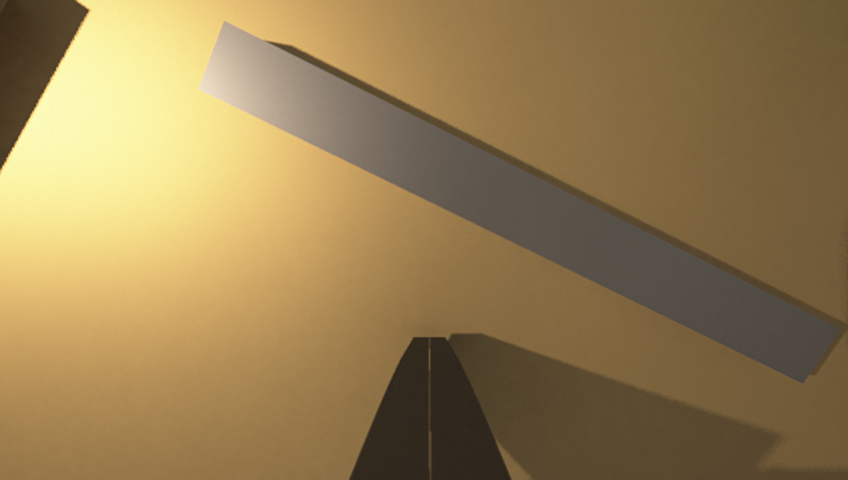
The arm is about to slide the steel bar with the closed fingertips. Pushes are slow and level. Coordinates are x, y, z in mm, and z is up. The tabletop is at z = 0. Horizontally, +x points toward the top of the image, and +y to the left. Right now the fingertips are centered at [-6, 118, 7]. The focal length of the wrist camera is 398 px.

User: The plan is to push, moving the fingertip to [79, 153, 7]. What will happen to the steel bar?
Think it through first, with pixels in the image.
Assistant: The push goes from [429, 351] to [307, 69].
In the image, it goes mostly up.
The center of mass is at [526, 211].
The push's line passes left of the center of mass.
Pushing up, left of the center of mass, turns it clockwise.
Answer: It slides, and turns clockwise by about 10° (seen from above).

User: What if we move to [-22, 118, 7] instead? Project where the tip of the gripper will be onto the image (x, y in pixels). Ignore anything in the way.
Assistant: [429, 397]

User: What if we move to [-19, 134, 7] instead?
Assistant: [377, 387]
